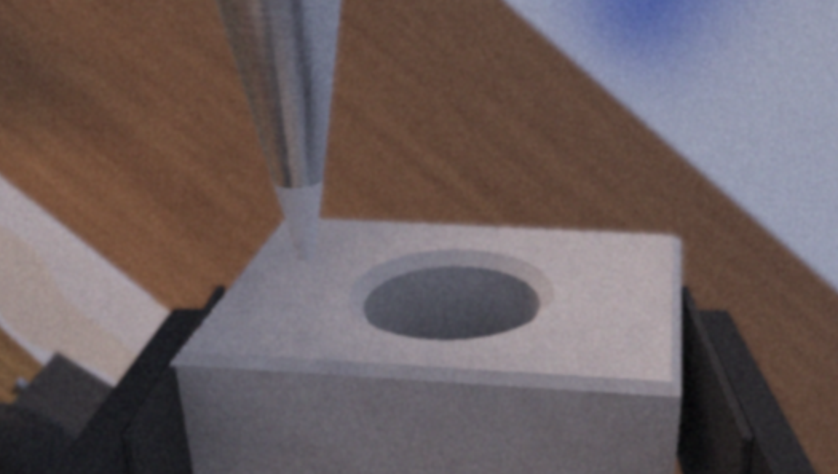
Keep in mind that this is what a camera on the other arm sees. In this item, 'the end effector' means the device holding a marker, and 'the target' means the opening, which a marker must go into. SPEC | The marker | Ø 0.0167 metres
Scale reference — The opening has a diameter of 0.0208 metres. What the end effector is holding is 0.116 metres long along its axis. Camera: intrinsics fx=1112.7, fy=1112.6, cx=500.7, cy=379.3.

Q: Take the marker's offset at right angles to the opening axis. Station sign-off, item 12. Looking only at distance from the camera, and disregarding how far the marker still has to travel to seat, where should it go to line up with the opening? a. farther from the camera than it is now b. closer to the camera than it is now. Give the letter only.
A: a
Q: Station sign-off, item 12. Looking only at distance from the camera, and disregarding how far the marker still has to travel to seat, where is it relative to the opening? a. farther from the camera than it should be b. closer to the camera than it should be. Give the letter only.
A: b
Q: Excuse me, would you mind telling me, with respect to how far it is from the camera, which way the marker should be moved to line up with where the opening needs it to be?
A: Farther from the camera
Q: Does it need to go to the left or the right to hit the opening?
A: right
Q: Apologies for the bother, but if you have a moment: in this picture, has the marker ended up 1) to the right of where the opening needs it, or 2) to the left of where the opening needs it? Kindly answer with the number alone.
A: 2
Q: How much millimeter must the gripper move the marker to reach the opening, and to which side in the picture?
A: 15.7 mm to the right
